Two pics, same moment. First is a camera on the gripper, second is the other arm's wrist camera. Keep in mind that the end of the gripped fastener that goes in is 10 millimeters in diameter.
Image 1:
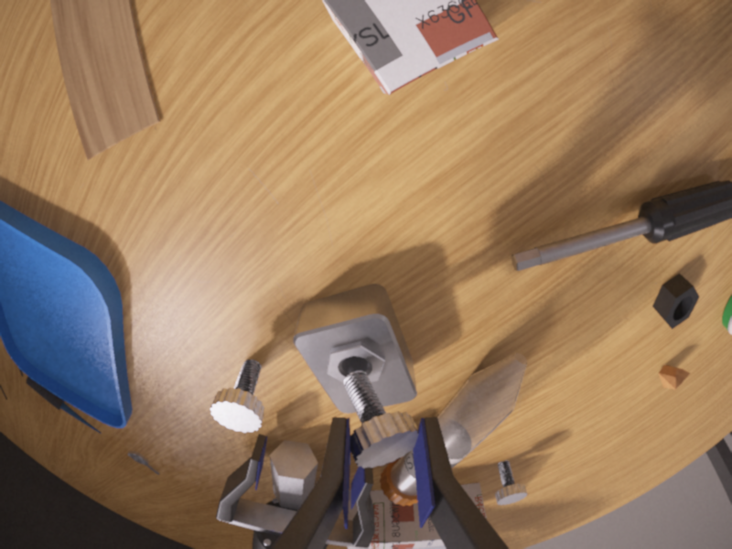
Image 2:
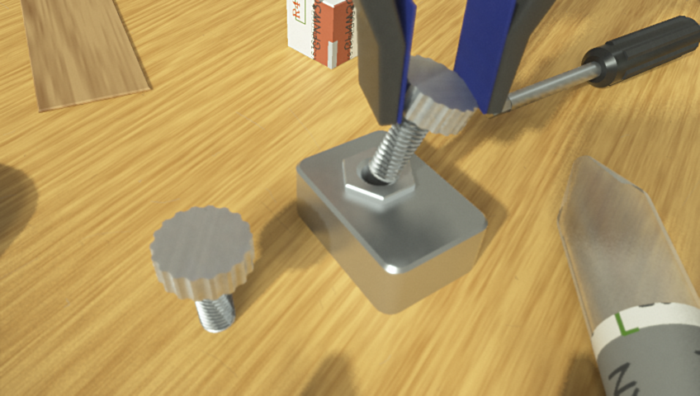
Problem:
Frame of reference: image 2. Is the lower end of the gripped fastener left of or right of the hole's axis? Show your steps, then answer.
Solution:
Tip at [382, 170], hole at [378, 171]
Gap along the axis ≈ 2.7 mm
Pushed straight in, it lands at [381, 177]
Its miss has a component of 3.9 px right
Scale that way ≈ 3.28 px/mm
Offset = 3.9 / 3.28 = 1.2 mm
So: right

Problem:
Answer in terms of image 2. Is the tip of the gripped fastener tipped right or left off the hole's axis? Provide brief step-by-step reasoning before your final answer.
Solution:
Tip at [382, 170]
30 mm back along its center line: [433, 91]
If it were straight, that would be at [393, 85]
The difference has a component of 41.3 px right
At about 3.8 px/mm, that's 41.3 / 3.8 = 10.9 mm
Its back end leans asin(10.9 / 30) = 21° that way, so its tip points left
So: left

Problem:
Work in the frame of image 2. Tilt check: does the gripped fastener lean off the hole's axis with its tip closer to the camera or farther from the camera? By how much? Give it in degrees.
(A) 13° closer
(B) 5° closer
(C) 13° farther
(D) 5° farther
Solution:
B

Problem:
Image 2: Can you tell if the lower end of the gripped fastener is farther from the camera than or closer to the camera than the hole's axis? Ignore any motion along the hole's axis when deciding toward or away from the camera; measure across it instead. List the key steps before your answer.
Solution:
Image 2: tip at [382, 170], hole at [378, 171]
Image 1: tip at [355, 378], hole at [355, 368]
Let g be the gap along the axis, d the offset away from image 2's camera, and s the offset to the right in image 2
s ≈ 1.2 mm
In image 2 it looks 0.2 mm out along the axis: 0.75 g + 0.66 d = 0.2
In image 1 it looks 4.1 mm out along the axis: 0.74 g - 0.63 d + 0.23 s = 4.1
Solving: g = 2.8 mm, d = -2.8 mm
So: closer
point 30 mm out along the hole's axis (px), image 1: [352, 433]
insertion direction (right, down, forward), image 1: [0.01, -0.53, 0.85]
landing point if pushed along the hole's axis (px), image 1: [355, 373]

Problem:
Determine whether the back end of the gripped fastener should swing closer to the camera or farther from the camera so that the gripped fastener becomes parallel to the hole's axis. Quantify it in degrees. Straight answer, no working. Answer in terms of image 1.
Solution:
closer, 3°

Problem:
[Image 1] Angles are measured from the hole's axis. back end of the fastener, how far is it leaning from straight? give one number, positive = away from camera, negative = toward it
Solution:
+3°
